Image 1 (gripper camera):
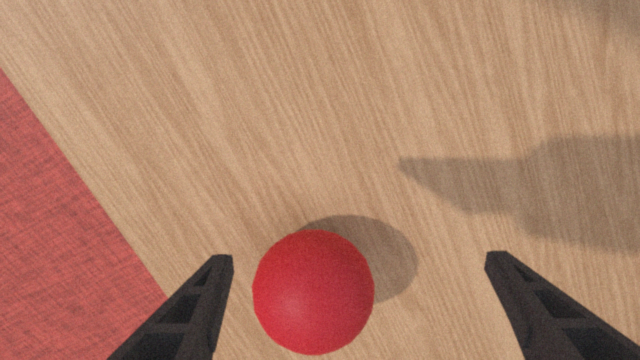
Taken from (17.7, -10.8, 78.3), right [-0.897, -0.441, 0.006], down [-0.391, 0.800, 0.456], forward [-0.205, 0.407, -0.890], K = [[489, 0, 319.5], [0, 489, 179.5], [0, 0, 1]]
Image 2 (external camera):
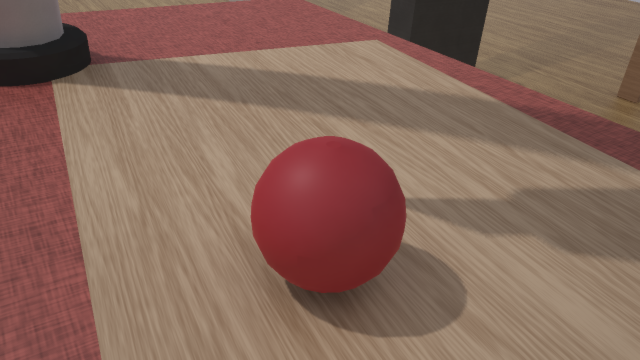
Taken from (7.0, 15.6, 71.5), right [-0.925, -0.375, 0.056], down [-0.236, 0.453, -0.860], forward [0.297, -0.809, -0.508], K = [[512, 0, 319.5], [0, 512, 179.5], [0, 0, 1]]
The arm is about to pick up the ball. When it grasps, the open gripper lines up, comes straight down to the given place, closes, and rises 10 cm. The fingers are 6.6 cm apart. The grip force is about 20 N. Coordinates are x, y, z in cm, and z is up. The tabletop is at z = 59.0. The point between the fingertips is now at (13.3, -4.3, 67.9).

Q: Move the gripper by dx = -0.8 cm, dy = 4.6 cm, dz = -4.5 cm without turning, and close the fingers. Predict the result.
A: It slips out as the fingers close.
